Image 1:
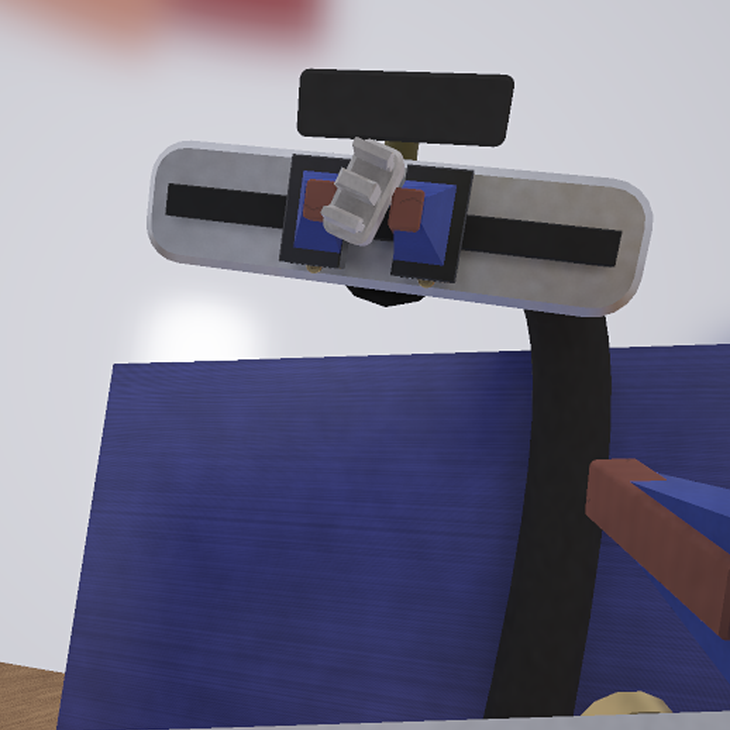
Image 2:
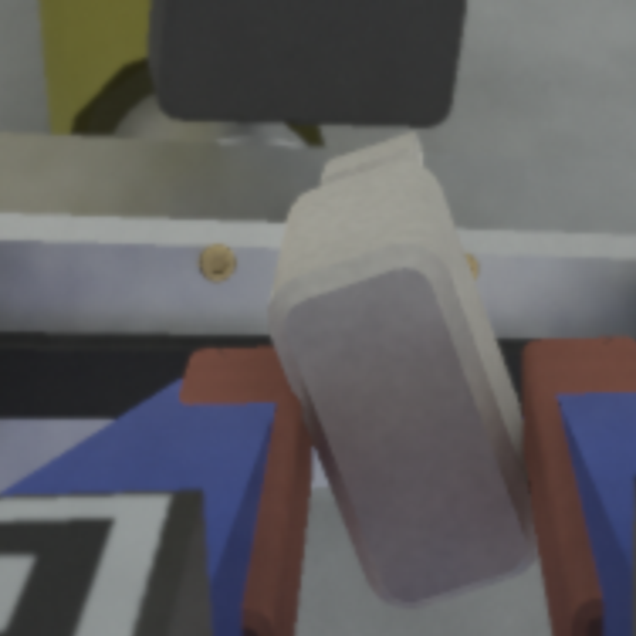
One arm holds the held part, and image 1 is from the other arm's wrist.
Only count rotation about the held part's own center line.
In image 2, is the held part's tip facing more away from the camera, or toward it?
away
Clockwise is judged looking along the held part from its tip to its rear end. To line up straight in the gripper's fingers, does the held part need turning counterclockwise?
yes
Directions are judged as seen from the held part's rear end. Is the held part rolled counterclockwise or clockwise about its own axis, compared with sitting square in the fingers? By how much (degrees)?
counterclockwise, 18°
